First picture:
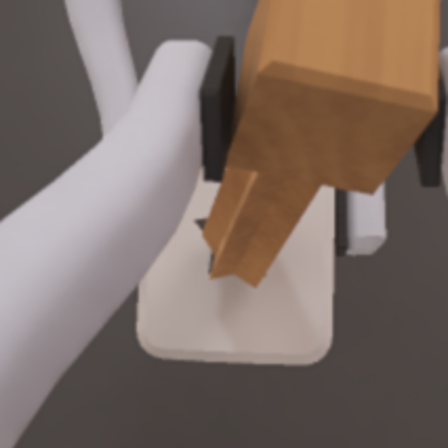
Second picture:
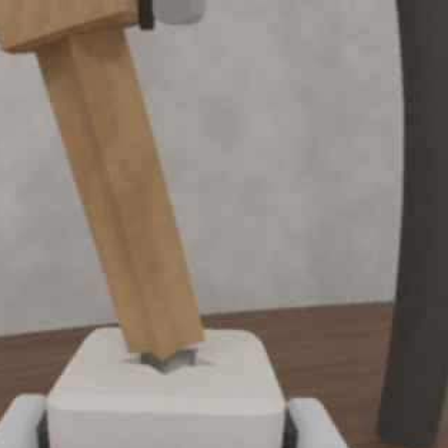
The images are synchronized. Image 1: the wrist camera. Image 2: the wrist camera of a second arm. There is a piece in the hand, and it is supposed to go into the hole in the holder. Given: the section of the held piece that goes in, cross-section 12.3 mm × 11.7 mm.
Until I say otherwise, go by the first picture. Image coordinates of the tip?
(237,253)
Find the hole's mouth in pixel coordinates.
(238,236)
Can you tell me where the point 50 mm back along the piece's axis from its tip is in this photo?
(310,108)
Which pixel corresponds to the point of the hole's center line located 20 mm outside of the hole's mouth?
(226,214)
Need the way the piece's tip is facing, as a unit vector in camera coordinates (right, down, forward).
[-0.24, 0.51, 0.83]
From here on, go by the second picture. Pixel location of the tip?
(168,341)
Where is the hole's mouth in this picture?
(167,358)
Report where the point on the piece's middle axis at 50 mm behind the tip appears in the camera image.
(76,20)
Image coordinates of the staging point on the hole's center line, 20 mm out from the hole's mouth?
(168,227)
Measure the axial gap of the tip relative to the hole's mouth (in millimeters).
1.9 mm
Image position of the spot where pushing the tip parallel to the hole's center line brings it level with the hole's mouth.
(167,352)
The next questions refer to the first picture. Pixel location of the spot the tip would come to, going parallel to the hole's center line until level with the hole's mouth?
(238,255)
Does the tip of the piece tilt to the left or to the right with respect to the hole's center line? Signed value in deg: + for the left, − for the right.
14
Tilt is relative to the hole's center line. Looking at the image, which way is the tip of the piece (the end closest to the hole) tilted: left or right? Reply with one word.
left
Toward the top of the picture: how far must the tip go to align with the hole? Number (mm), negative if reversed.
3.1
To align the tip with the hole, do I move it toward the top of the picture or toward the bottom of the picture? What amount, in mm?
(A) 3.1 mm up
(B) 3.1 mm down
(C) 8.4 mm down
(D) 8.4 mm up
A
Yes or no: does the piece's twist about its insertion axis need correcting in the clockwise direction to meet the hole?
No
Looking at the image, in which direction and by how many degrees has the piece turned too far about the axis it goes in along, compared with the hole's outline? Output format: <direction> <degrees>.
clockwise 6
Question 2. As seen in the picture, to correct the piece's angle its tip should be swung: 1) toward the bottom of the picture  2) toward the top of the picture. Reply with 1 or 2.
2
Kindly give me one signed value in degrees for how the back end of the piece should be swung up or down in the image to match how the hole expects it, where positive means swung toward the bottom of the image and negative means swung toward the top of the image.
+11°
